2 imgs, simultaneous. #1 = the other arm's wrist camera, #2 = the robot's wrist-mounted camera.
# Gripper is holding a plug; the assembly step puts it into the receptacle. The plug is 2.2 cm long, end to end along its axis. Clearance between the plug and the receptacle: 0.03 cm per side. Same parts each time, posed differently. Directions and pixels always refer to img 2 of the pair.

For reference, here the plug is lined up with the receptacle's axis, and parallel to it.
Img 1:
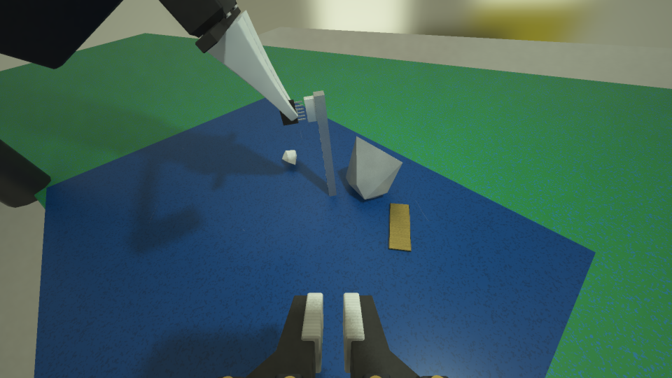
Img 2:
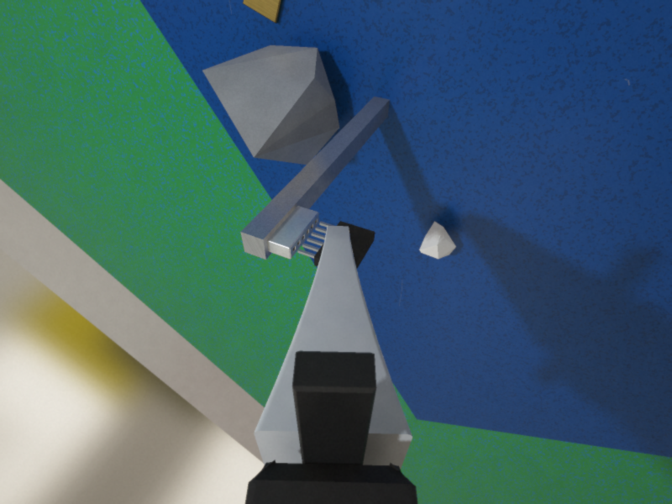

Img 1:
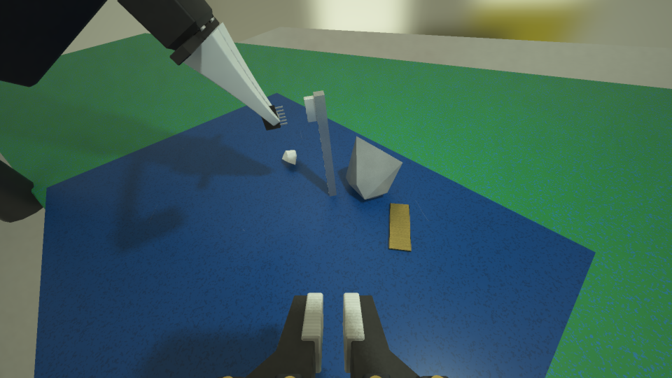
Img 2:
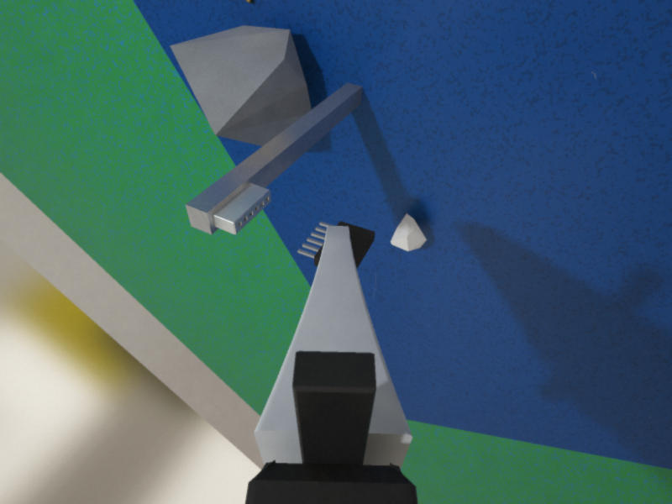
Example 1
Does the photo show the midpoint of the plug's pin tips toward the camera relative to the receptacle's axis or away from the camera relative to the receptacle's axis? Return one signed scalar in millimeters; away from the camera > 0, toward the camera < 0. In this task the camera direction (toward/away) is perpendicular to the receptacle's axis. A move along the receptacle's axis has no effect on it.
9

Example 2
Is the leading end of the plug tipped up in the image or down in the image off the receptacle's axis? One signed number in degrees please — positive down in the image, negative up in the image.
2.4

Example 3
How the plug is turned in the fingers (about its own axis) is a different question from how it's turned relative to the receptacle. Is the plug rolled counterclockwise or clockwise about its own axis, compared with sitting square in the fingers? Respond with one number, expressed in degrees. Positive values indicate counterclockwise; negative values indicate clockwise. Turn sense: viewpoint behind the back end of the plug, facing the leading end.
0.0

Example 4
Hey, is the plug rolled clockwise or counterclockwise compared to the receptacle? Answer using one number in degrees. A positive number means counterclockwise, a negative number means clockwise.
0.9

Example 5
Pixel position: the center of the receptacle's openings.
[254, 211]
